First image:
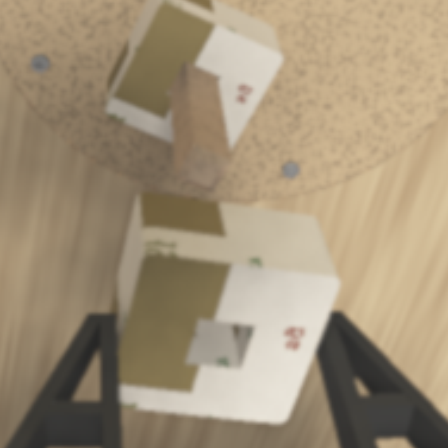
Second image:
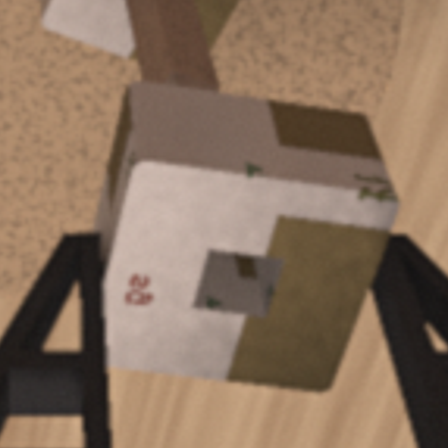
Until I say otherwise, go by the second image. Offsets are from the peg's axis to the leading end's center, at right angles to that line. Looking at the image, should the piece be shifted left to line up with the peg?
Yes
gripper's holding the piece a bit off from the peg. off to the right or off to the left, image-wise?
to the right
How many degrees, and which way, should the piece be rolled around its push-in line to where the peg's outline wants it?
14° clockwise.
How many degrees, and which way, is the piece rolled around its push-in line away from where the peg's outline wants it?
14° counterclockwise.
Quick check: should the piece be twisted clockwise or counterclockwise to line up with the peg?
clockwise
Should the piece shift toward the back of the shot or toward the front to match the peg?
Toward the back
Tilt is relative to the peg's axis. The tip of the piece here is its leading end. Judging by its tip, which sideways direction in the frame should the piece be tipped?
Left
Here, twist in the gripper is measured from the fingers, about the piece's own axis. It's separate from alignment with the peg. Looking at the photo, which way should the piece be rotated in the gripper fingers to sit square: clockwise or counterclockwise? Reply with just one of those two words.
counterclockwise
